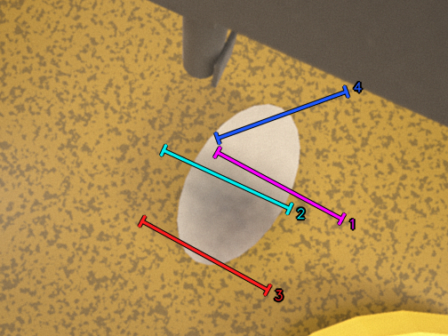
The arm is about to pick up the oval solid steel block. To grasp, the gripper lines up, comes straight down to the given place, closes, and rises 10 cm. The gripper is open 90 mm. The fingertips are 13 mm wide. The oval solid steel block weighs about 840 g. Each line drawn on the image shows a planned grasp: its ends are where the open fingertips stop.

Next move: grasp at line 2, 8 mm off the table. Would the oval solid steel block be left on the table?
No.
